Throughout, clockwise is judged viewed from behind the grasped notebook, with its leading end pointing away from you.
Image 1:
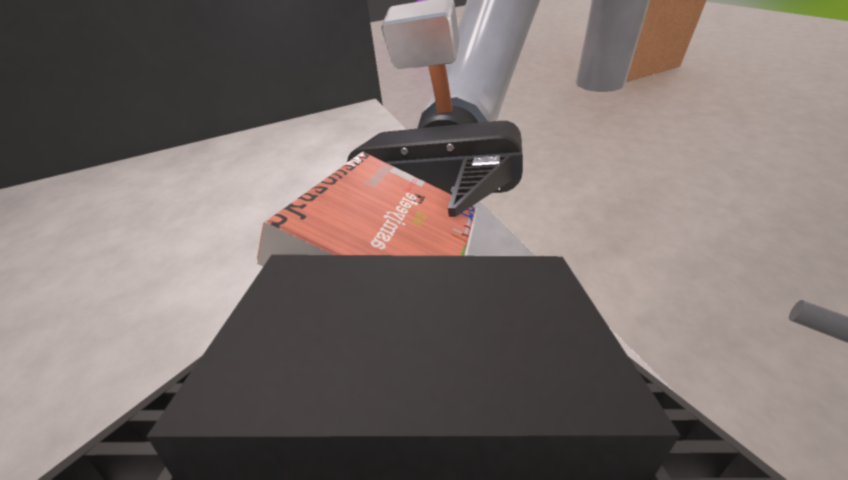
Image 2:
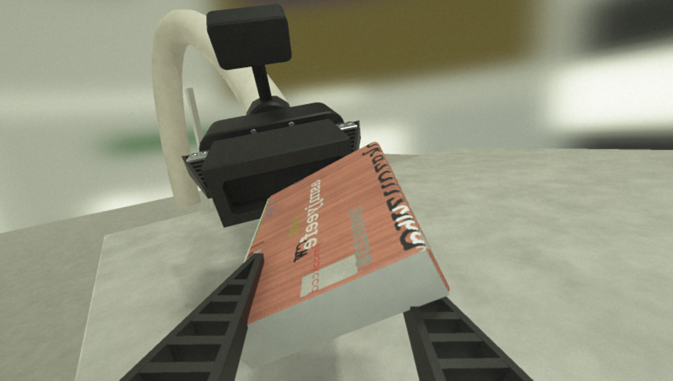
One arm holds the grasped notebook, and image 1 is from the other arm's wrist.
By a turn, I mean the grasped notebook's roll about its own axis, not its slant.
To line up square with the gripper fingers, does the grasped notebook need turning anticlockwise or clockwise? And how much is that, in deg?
30° clockwise
